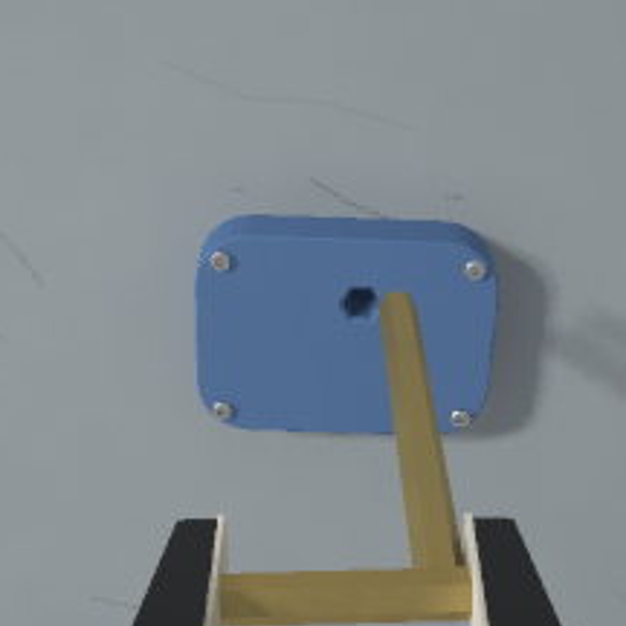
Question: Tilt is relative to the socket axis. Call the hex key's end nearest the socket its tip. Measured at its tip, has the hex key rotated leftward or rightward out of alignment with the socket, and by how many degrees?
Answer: Leftward, 2°
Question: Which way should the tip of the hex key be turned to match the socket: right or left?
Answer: Right
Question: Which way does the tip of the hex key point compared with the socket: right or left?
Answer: Left
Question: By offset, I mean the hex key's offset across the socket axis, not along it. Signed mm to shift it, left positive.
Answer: 7.0 mm
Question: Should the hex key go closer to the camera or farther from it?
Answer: Farther
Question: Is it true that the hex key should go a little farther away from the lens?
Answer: Yes
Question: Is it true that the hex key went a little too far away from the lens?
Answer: No
